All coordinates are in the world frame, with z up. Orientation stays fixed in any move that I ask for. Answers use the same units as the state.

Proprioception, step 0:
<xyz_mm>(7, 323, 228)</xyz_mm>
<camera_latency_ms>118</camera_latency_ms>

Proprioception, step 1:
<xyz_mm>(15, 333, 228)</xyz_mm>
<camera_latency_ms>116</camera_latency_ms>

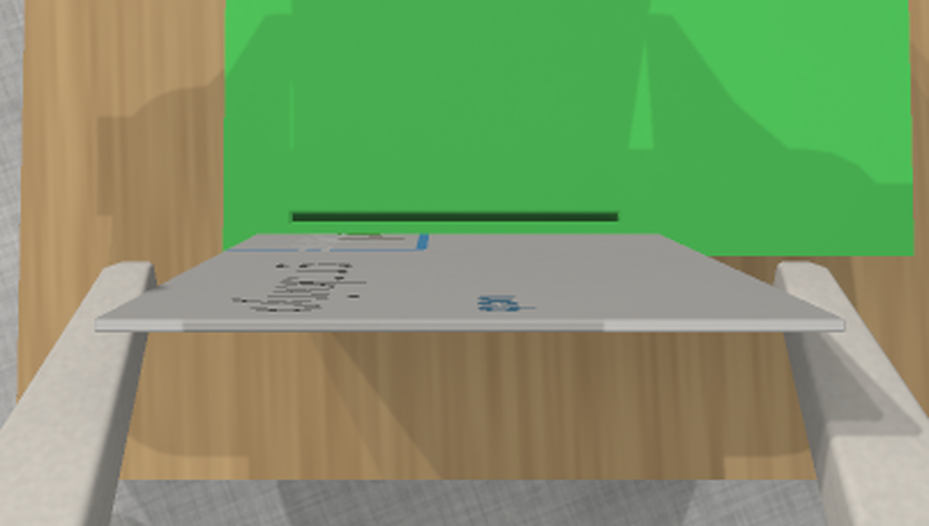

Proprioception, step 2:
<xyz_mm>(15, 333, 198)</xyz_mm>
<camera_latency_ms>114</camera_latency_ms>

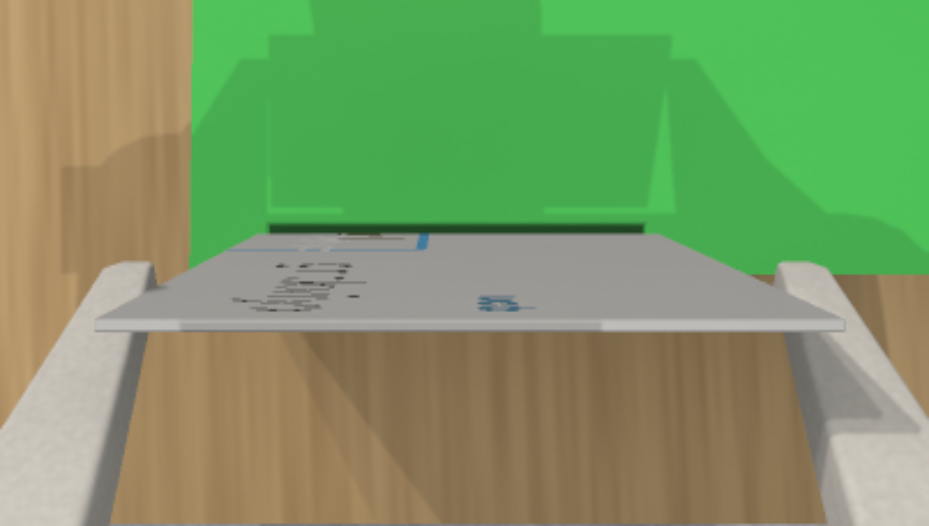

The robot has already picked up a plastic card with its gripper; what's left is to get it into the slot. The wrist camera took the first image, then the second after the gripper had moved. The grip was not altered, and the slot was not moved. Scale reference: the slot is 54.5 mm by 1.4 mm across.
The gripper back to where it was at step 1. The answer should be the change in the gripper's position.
(0, 0, 30)

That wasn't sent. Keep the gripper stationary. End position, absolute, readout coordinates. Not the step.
(15, 333, 198)
